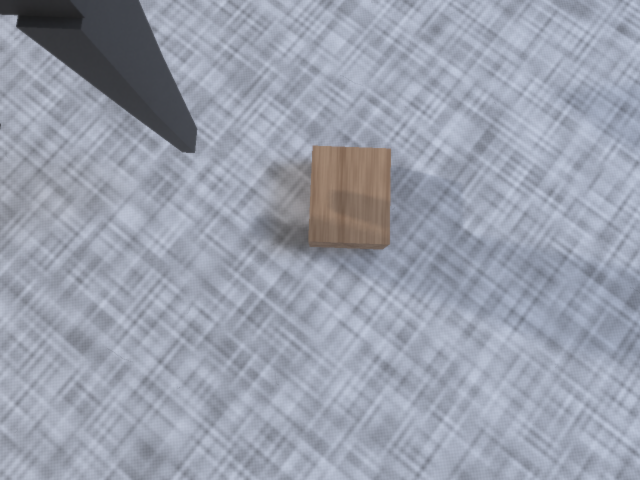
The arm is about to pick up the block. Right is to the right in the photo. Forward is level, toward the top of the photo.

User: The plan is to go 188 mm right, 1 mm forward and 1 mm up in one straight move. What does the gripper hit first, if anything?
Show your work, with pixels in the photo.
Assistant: Path of the gripper's tip: (92, 137) to (562, 134)
Height above the table: 49 mm to 51 mm
Nothing is in the way.
Answer: Nothing
